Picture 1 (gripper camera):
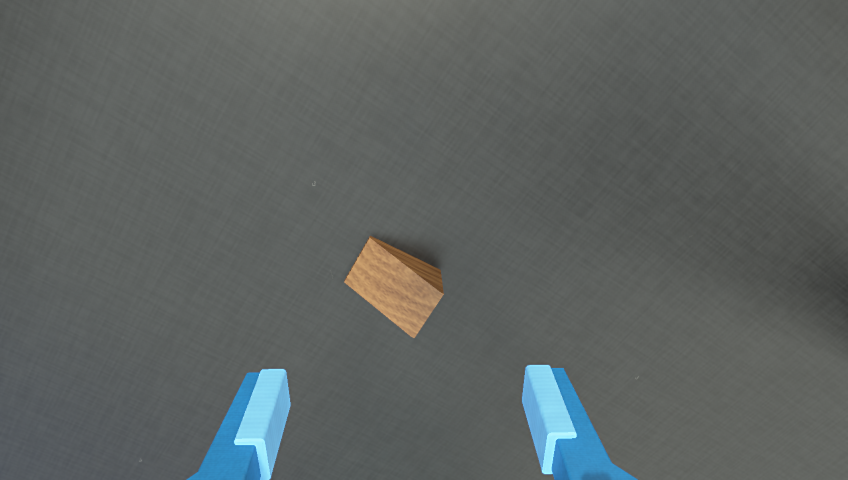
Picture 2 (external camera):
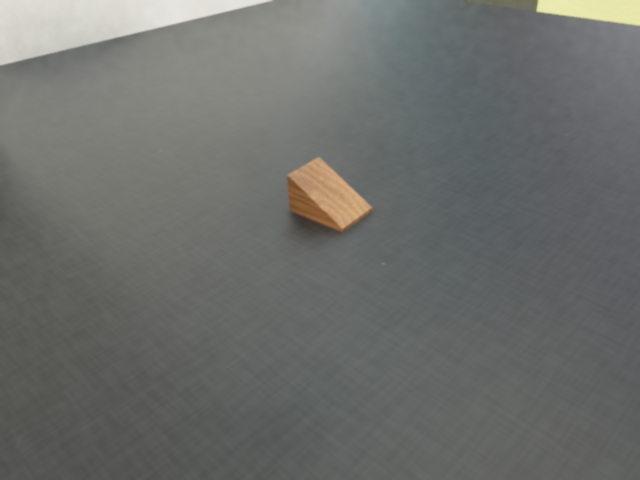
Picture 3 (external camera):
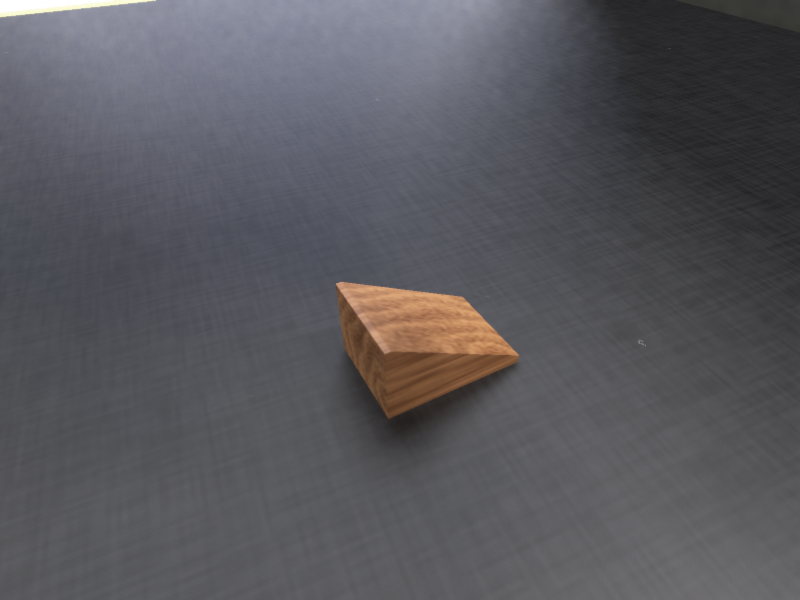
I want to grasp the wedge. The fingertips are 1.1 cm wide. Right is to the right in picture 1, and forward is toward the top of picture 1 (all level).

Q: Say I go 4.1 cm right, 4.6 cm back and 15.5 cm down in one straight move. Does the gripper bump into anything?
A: Yes.
